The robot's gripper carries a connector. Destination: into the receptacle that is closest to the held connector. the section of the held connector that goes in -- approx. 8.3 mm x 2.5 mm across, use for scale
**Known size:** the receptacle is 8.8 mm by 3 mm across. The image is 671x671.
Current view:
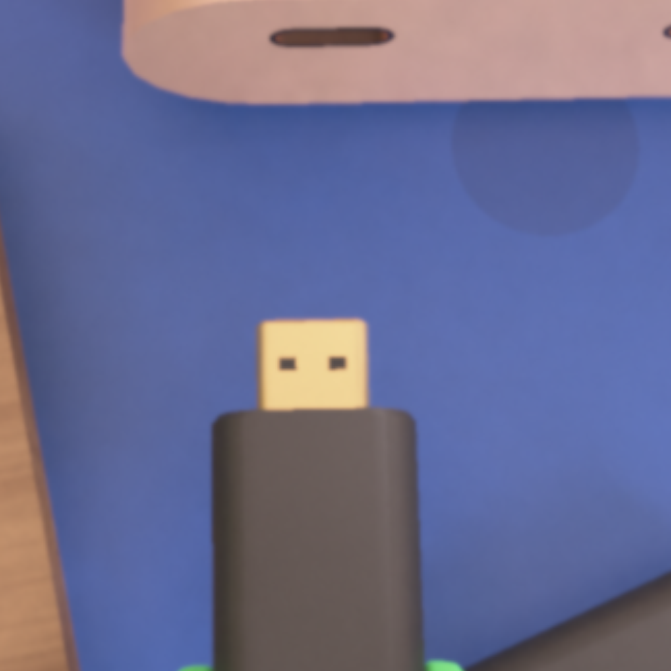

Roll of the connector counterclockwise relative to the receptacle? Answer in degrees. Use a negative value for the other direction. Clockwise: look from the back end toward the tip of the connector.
0.0
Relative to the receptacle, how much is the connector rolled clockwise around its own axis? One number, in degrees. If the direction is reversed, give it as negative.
0.0
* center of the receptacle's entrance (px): (331, 37)
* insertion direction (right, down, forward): [-0.01, -0.97, 0.23]
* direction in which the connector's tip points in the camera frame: [-0.01, -0.97, 0.23]
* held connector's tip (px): (311, 322)
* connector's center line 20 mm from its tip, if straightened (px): (317, 595)
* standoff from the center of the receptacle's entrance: 23 mm
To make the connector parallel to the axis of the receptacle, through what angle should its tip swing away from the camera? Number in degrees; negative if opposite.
-0.1
